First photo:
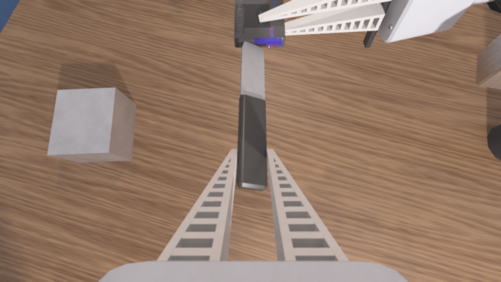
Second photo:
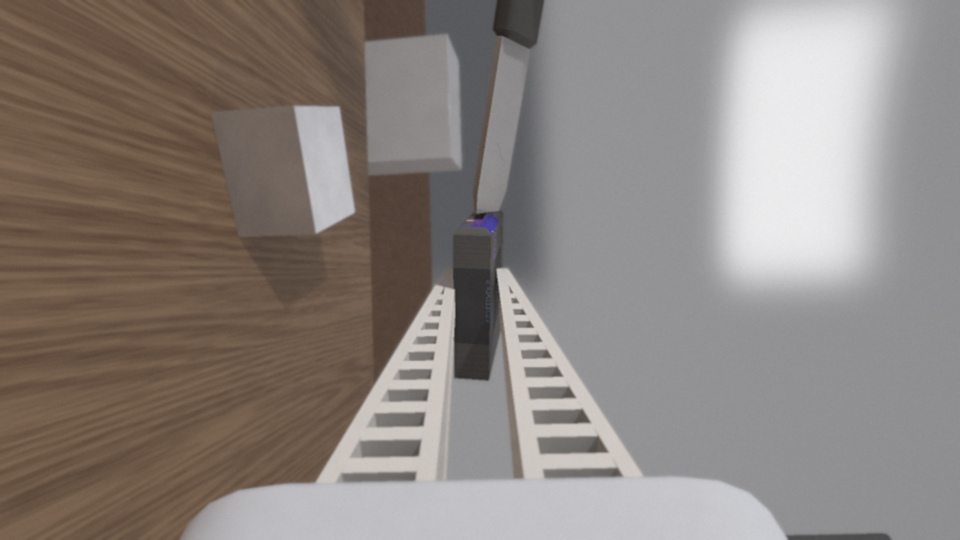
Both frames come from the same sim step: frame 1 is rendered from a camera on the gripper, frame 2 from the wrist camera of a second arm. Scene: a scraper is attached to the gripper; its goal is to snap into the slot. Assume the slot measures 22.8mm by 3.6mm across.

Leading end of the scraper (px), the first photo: (252, 44)
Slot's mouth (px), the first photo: (253, 45)
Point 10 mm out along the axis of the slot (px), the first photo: (253, 54)
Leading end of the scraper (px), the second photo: (486, 211)
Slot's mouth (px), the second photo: (481, 214)
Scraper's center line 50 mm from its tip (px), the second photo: (509, 72)
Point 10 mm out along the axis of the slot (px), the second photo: (481, 187)
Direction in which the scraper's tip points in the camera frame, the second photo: [-0.16, 0.95, 0.29]
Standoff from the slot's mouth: 0.8 mm
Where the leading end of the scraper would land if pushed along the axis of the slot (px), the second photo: (486, 213)
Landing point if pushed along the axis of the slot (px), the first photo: (252, 43)

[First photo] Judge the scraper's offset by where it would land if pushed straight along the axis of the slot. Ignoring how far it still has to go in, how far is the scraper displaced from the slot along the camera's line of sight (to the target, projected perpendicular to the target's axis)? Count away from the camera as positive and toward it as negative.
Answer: -1.9 mm

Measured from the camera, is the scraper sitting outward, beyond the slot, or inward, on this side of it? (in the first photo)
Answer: Inward

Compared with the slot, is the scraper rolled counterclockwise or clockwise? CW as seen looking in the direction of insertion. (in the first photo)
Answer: Clockwise

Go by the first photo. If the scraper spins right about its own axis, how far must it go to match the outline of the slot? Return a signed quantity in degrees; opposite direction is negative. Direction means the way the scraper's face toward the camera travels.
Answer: -24

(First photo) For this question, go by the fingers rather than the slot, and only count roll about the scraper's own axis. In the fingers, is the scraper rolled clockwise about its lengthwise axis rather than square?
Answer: Yes

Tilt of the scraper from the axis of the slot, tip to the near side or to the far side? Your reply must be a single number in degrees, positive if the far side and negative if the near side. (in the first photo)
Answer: 9

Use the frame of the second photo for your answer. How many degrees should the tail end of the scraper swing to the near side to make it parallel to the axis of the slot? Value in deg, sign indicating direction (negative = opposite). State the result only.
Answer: -1
